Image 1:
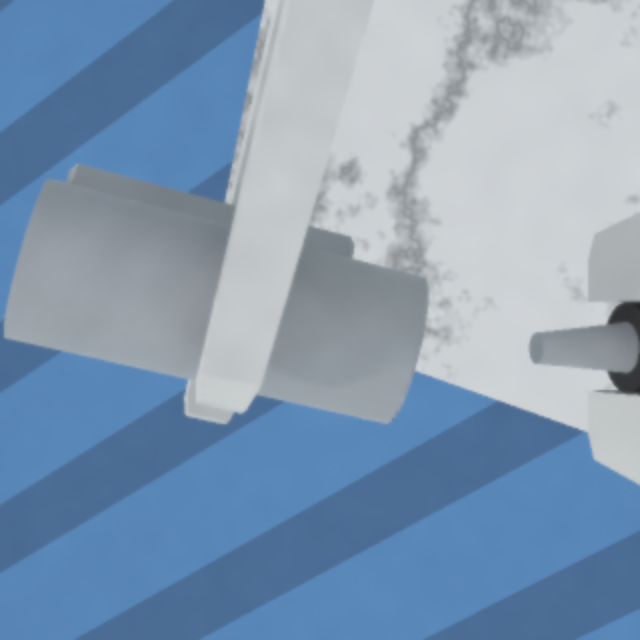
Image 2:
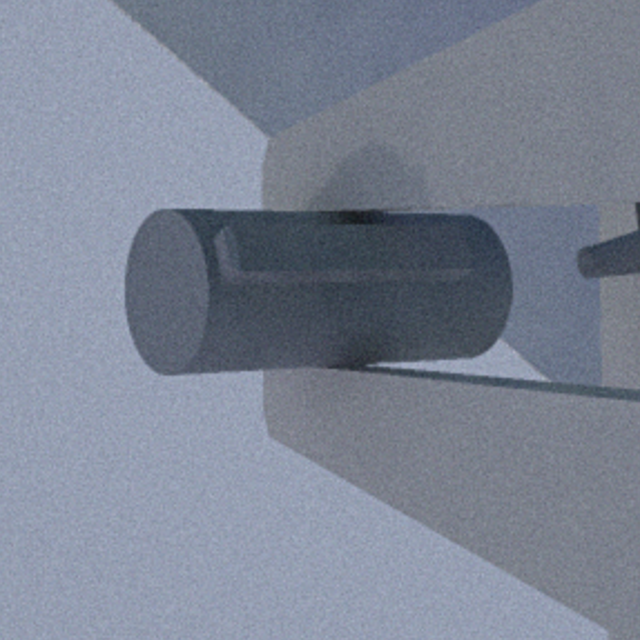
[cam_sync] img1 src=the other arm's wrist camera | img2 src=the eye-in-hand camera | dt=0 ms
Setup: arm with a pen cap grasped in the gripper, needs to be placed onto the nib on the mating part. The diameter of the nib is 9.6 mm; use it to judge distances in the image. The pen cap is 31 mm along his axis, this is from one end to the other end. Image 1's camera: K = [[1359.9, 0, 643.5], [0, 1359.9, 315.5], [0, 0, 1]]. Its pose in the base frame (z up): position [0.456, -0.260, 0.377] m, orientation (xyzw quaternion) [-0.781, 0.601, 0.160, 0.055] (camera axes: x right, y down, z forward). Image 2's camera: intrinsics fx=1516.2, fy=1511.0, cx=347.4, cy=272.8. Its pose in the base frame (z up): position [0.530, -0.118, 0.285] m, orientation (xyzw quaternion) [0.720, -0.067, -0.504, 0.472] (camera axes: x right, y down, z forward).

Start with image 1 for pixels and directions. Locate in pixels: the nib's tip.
[536, 348]
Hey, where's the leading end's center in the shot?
[407, 350]
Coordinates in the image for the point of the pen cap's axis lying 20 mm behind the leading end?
[171, 293]
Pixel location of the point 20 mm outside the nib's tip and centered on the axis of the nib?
[323, 350]
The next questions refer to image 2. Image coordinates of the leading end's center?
[465, 286]
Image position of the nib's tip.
[584, 263]
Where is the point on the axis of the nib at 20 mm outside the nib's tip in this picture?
[390, 303]
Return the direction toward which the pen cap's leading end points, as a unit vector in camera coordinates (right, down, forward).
[0.80, -0.01, 0.60]
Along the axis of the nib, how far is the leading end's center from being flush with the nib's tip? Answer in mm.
12.5 mm
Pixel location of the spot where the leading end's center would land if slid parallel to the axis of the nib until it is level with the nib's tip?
[584, 262]
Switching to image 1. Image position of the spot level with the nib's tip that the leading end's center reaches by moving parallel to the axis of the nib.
[535, 349]
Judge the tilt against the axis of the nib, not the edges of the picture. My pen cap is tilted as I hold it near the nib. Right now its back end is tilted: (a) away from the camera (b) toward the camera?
a
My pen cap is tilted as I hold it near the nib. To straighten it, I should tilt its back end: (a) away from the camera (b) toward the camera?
b
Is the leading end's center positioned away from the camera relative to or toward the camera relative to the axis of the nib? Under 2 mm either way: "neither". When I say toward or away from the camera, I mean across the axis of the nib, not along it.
neither
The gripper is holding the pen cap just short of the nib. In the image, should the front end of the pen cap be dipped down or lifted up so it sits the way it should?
up
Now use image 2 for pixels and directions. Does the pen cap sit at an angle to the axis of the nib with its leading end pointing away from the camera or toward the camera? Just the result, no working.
Away
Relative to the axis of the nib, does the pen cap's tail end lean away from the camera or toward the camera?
Toward
